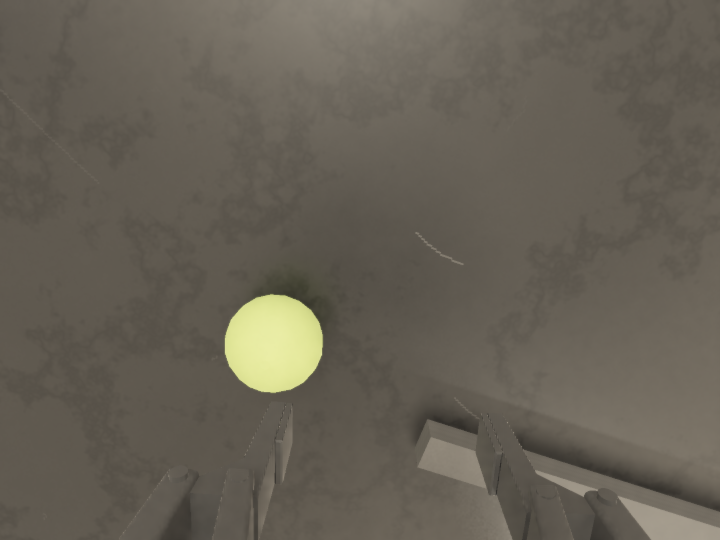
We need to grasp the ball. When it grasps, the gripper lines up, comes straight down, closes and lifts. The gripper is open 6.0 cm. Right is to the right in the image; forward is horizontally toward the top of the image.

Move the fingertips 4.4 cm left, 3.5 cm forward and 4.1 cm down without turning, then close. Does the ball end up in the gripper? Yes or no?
No

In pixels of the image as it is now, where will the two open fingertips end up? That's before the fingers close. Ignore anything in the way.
(191, 280) and (346, 288)

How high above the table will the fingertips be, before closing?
2.4 cm
